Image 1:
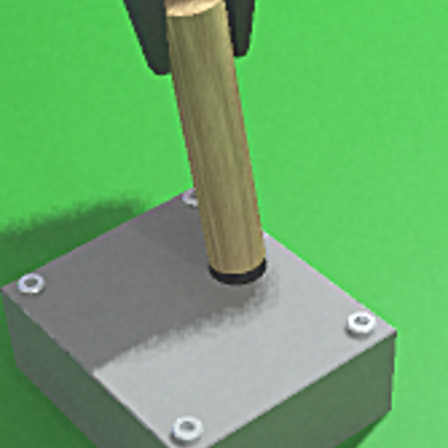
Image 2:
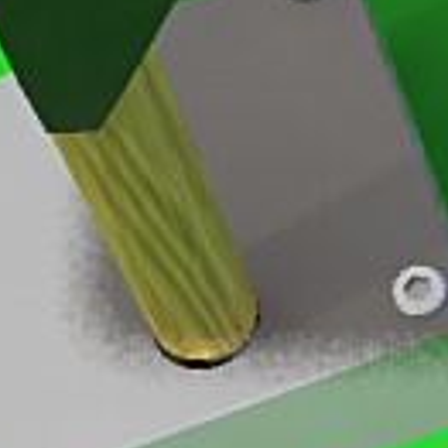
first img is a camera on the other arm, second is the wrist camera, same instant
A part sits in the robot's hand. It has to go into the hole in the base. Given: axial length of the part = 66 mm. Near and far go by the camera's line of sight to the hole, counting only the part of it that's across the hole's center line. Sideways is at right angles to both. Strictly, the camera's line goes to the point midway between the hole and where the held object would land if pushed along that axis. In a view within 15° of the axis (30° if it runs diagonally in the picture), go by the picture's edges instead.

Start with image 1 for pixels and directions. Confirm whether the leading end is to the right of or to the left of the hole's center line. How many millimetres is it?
0.1 mm right
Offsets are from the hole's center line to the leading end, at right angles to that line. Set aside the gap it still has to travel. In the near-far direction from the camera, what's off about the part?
It's too far from the camera.
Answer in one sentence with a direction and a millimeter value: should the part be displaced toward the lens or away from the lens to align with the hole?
It should be displaced 0.7 mm toward the lens.
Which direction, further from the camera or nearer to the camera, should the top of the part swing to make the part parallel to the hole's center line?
nearer
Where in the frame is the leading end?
[237, 255]
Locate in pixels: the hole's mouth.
[237, 265]
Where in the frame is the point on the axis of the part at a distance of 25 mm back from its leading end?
[220, 166]
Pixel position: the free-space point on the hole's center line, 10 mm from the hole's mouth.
[235, 232]
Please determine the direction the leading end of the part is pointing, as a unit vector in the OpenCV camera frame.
[0.18, 0.68, 0.71]
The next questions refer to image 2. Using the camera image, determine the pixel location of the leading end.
[204, 311]
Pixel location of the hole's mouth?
[205, 317]
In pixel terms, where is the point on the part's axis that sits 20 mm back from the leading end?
[163, 222]
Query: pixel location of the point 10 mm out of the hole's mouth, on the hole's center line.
[180, 283]
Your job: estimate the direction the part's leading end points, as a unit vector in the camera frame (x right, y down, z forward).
[0.29, 0.48, 0.83]
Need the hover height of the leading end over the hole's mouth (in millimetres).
2.5
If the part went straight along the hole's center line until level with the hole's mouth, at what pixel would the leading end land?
[210, 319]
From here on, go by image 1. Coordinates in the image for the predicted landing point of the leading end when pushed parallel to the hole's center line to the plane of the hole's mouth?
[237, 263]
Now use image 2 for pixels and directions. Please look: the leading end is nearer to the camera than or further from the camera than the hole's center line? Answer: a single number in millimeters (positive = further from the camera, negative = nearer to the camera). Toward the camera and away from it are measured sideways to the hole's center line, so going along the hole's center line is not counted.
-0.6
